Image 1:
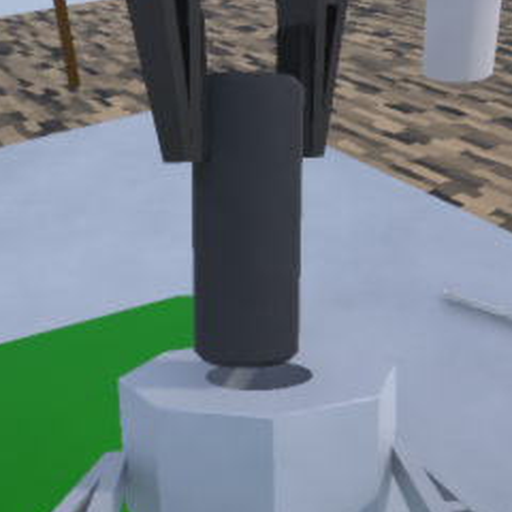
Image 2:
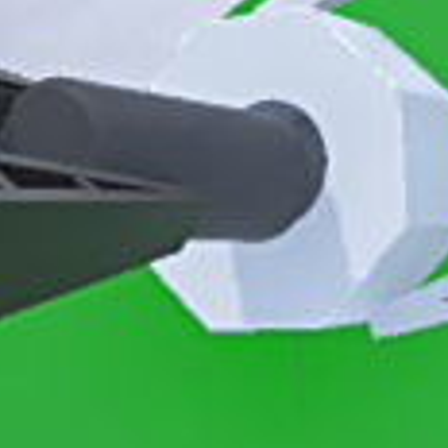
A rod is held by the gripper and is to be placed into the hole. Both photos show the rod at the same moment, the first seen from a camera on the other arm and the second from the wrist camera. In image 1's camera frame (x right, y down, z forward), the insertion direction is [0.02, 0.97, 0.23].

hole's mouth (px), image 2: x=269, y=164
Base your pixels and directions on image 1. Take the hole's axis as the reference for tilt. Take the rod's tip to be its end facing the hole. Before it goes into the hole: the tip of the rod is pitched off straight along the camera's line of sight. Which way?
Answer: Toward the lens
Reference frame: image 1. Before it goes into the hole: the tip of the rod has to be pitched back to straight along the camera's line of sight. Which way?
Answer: Away from the lens
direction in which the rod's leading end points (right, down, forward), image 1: [-0.01, 0.98, 0.20]
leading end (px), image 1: x=246, y=357
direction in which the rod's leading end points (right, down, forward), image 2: [0.43, 0.02, 0.90]
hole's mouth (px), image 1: x=259, y=374
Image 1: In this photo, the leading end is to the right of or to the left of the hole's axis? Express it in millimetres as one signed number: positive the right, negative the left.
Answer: -2
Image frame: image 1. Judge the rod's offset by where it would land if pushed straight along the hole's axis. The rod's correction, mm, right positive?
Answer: 2 mm
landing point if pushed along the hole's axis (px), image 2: x=272, y=178
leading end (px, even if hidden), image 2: x=261, y=178
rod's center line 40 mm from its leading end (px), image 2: x=62, y=157
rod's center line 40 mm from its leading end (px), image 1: x=247, y=98
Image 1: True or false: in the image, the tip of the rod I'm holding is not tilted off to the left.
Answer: False
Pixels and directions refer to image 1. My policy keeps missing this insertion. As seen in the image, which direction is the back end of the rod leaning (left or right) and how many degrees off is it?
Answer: Right, 2 degrees
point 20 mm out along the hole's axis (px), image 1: x=256, y=250
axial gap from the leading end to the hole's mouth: 3 mm
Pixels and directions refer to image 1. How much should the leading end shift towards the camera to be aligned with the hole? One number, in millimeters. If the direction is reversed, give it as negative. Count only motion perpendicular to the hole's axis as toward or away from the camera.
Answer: 0
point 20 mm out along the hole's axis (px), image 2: x=187, y=156
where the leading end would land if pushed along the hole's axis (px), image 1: x=246, y=374
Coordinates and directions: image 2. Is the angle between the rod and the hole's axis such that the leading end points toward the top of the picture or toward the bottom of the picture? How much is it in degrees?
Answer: down, 1°
